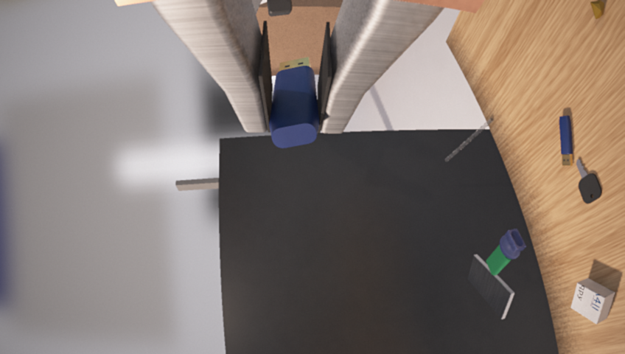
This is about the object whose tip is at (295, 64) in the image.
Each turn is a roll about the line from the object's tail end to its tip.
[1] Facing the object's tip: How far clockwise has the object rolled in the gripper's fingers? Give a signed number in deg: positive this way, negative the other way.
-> +14
